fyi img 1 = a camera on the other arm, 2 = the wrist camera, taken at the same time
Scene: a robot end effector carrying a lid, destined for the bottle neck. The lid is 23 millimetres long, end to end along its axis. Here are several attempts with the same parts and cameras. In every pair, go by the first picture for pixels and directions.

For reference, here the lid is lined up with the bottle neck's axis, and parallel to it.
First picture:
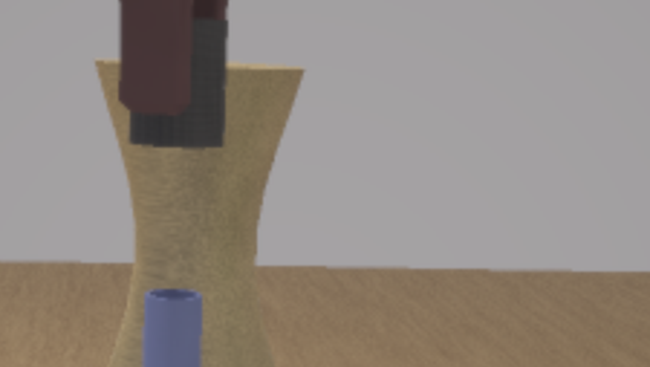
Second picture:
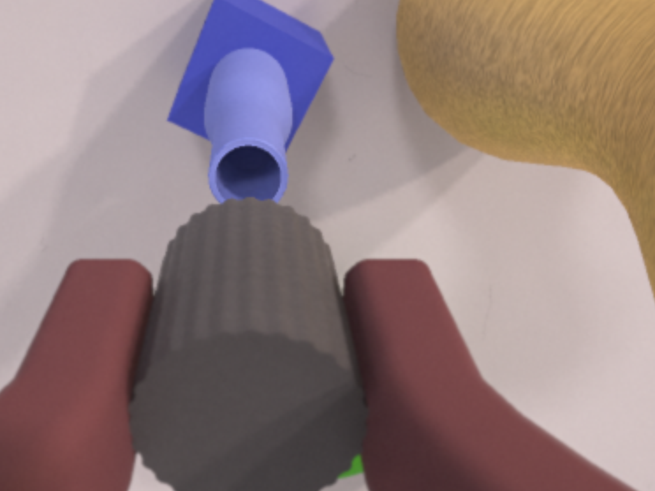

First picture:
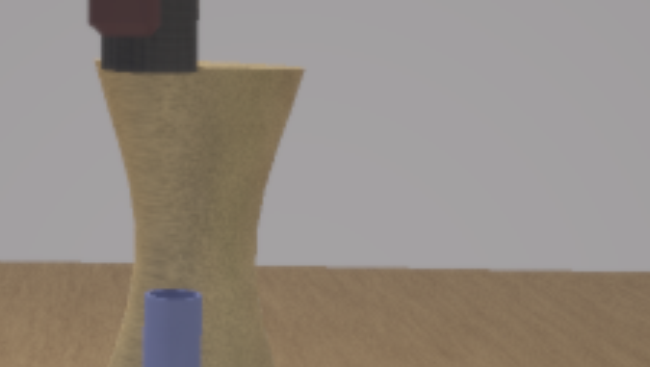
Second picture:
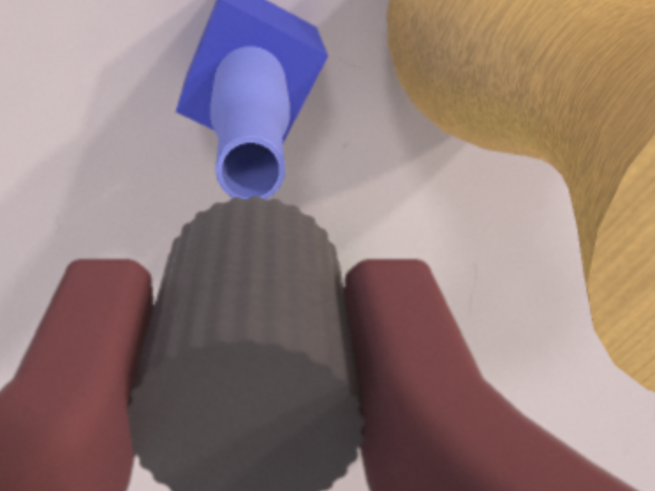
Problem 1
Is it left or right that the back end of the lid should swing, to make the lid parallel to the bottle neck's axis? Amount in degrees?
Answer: Right, 1°
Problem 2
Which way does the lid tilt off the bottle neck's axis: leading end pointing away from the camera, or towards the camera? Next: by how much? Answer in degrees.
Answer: Away, 2°
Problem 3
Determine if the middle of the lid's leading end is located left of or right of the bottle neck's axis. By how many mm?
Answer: Left, 5.2 mm
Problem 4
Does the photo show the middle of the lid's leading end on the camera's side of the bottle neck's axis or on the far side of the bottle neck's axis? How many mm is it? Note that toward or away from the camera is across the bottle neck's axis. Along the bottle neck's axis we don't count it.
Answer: Far side, 1.7 mm
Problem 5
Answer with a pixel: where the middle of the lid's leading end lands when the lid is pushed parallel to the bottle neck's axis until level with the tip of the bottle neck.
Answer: (146, 291)
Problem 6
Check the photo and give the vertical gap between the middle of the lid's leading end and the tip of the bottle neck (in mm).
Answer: 41.9 mm

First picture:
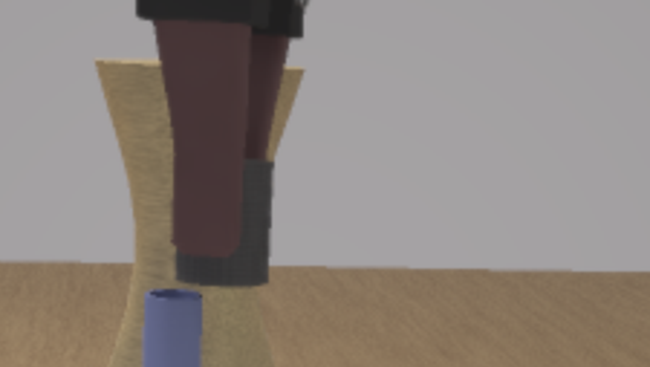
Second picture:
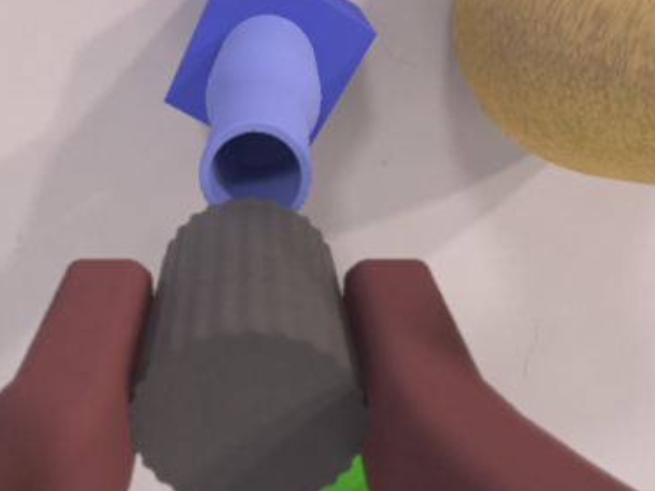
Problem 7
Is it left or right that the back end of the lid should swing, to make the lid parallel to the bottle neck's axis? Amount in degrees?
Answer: Left, 1°
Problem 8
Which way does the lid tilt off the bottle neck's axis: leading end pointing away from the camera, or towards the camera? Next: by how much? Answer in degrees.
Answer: Towards, 3°
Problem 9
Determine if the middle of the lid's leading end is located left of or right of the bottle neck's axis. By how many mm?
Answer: Right, 9.1 mm
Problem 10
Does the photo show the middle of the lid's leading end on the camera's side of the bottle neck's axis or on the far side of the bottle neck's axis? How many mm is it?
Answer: Camera's side, 2.6 mm
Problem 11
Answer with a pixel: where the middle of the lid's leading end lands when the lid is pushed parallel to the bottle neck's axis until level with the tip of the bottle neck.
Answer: (220, 298)
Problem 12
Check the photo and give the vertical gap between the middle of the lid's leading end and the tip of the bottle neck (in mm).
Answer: 3.4 mm

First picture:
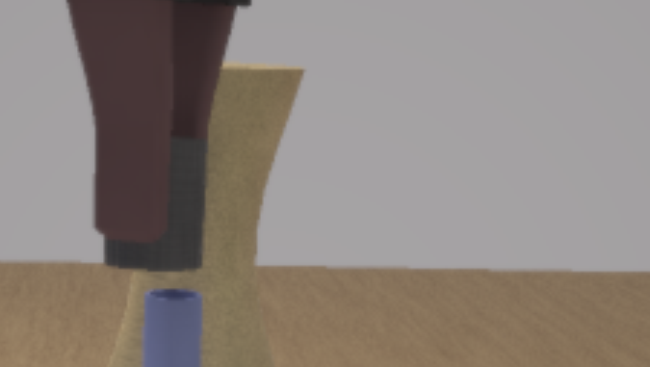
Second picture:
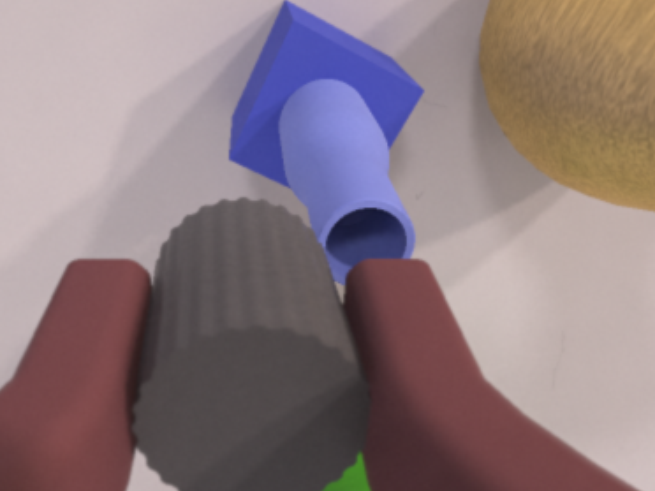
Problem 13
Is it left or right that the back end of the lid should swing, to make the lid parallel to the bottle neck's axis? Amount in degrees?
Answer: Left, 1°
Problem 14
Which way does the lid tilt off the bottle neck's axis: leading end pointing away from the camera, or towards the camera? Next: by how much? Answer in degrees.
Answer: Towards, 3°
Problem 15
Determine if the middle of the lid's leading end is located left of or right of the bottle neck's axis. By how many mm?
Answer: Left, 3.9 mm
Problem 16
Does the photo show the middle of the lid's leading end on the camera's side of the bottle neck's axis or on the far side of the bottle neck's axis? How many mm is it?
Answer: Camera's side, 13.4 mm
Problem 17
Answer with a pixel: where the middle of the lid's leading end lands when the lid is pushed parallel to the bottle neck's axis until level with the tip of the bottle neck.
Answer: (152, 307)
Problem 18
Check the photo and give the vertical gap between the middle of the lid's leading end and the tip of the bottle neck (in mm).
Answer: 8.0 mm
